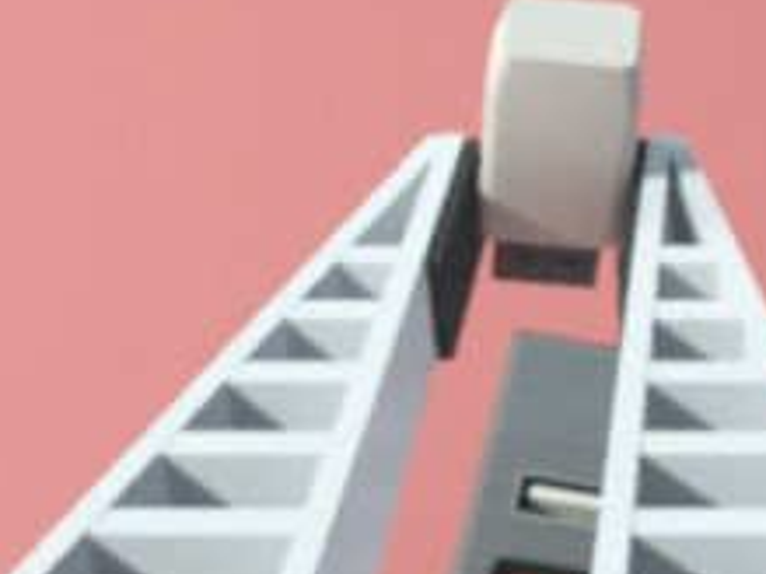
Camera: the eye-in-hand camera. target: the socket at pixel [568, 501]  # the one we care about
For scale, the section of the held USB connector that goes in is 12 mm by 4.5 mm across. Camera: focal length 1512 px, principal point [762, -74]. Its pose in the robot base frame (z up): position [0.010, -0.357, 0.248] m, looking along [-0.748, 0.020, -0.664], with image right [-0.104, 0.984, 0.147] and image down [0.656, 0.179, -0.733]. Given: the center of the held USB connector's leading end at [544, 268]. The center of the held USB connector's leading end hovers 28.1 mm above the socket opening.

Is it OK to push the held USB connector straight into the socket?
Not yet. Tilt the held USB connector's tail end 3 degrees away from the camera, pivoting on its tip. Roll it 7 degrees clockwise, as seen from its tail end. Move the held USB connector 5.7 mm right and 13.8 mm toward the camera. Then push it straight in.
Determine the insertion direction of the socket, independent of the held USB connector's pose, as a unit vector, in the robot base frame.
[0.00, 0.00, -1.00]
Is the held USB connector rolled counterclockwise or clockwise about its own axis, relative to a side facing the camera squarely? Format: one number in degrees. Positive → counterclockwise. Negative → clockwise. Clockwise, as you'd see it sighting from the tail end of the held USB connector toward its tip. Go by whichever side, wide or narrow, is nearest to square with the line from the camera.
0
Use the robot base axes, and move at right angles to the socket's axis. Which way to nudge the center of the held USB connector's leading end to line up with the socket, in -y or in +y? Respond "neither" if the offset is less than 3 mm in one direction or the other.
+y
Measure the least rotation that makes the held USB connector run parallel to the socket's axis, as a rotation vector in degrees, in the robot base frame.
[1, -3, 0]
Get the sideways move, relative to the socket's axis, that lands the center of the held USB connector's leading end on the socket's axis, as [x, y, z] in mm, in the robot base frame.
[13.1, 7.2, 0.0]
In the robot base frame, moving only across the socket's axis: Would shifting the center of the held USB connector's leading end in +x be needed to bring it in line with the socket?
yes
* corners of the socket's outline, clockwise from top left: [522, 473], [621, 491], [614, 528], [513, 511]
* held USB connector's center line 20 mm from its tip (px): [556, 168]
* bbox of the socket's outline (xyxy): [513, 473, 621, 528]
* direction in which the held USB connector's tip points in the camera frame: [-0.16, 0.69, 0.70]
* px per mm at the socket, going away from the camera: 7.8
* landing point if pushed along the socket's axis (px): [533, 396]
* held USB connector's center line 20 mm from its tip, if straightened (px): [554, 159]
